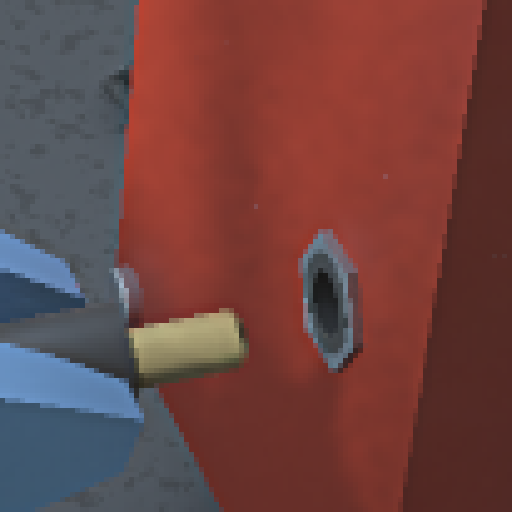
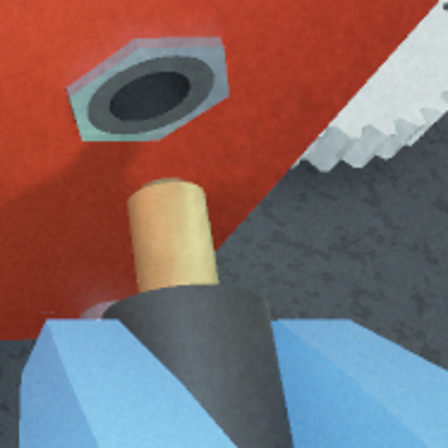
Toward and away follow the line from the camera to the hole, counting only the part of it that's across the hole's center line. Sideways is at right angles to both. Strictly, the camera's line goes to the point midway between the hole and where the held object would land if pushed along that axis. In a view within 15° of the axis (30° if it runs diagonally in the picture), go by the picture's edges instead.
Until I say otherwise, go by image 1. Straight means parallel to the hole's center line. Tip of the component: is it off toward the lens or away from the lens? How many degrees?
Toward the lens, 9.5°
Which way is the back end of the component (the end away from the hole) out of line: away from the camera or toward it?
Away from the camera
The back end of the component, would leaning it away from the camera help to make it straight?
No
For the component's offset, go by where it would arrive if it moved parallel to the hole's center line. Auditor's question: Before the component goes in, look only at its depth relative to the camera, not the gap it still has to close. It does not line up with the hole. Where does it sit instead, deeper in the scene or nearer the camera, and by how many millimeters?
Deeper in the scene, 1.6 mm
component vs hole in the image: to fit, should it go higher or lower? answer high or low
high
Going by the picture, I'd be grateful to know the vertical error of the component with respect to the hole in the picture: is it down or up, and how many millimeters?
Down, 1.9 mm
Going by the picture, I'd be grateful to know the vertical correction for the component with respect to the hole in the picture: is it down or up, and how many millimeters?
Up, 1.9 mm
